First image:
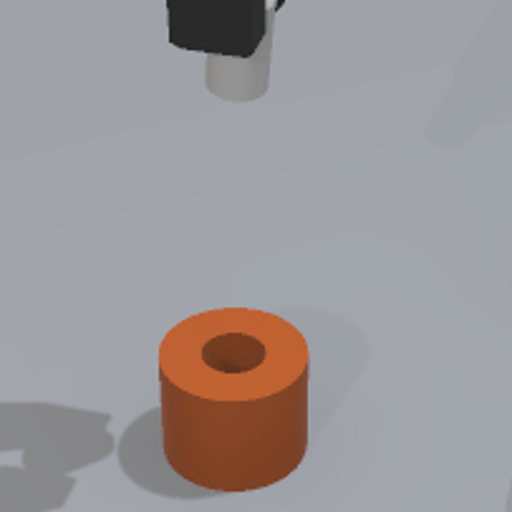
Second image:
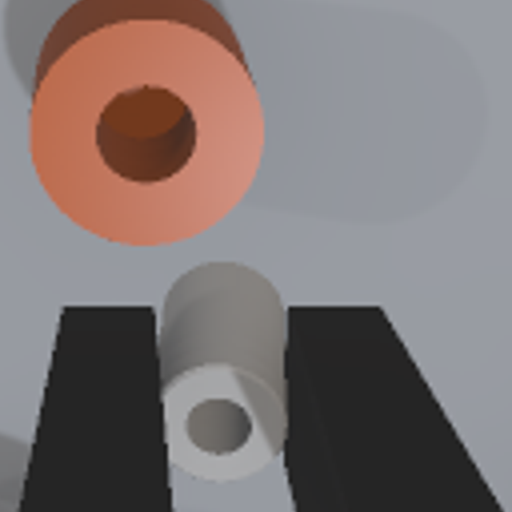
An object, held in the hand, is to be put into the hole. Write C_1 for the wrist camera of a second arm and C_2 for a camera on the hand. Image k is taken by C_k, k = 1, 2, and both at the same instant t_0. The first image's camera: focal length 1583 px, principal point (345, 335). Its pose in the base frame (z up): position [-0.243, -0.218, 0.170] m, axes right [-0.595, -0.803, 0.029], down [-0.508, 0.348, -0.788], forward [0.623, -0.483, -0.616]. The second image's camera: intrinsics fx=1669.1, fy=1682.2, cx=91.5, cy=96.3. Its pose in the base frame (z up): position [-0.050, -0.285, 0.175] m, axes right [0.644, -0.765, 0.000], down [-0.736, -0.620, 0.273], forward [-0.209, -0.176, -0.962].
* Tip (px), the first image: (236, 82)
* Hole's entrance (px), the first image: (233, 352)
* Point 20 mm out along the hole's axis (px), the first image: (231, 245)
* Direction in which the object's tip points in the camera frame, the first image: [-0.11, 0.71, 0.70]
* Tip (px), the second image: (223, 316)
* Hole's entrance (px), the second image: (146, 134)
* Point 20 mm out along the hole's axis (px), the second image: (153, 203)
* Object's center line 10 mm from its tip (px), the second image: (220, 390)
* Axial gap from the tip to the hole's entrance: 45 mm
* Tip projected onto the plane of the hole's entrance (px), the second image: (188, 133)
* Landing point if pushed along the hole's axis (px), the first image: (240, 336)
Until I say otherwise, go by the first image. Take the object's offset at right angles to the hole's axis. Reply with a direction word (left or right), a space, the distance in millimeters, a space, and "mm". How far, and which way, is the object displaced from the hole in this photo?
right 1 mm
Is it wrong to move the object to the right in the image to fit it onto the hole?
Yes
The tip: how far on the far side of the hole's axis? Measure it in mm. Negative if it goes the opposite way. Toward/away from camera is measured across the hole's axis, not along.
+4
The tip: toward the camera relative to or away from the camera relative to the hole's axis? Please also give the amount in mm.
4 mm away
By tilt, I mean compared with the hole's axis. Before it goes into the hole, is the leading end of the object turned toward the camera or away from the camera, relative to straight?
away
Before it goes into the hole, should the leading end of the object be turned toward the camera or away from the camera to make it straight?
toward
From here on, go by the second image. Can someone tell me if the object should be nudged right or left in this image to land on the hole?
It should be nudged left.
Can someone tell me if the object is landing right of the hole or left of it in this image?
It's landing right of it.
